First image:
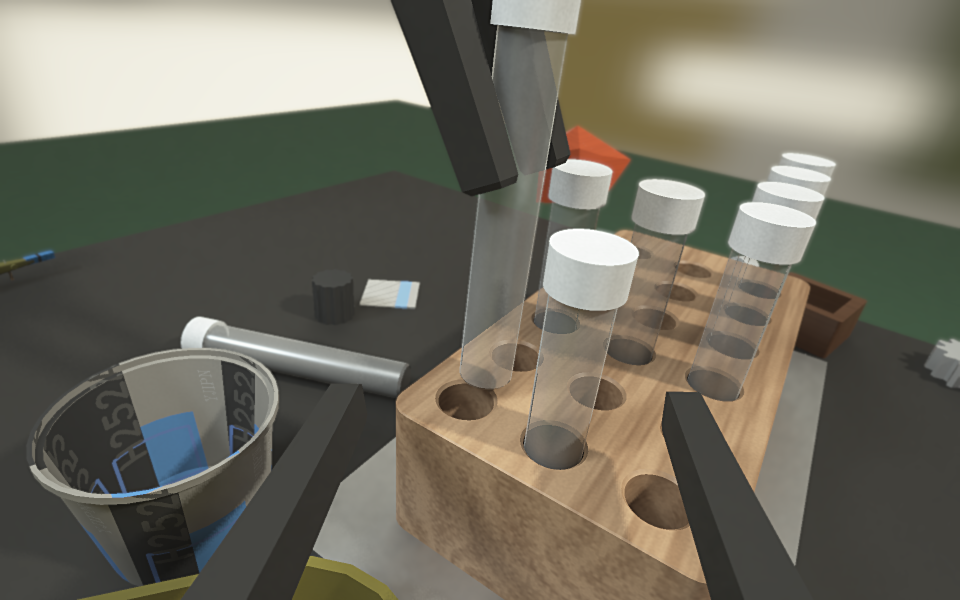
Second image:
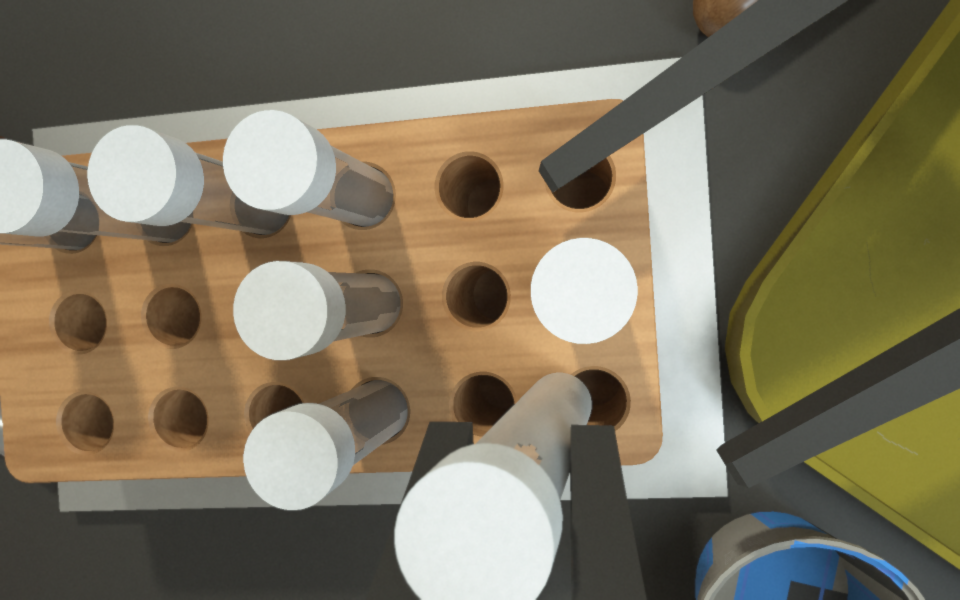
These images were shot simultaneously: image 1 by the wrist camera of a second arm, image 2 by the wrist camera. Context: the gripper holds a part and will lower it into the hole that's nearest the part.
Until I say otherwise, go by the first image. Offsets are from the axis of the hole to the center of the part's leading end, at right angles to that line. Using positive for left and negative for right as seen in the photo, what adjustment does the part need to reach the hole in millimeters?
+4.2 mm

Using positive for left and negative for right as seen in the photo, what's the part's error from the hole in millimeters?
-4.2 mm
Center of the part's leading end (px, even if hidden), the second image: (560, 403)

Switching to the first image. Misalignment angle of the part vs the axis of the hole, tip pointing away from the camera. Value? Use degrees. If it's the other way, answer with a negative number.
-3
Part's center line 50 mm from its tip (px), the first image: (510, 187)
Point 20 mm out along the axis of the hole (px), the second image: (594, 417)
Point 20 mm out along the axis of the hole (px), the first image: (472, 332)
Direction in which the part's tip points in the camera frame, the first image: [-0.11, 0.89, 0.45]
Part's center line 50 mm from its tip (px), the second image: (528, 454)
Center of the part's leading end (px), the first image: (485, 375)
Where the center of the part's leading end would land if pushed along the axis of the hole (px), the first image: (484, 385)
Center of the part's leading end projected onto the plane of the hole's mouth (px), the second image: (561, 400)

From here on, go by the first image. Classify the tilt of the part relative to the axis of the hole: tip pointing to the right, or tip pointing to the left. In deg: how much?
Left, 2°
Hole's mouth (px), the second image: (594, 401)

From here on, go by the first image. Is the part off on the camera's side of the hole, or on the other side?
the other side
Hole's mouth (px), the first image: (466, 398)

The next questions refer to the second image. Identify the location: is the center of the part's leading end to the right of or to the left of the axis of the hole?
Left
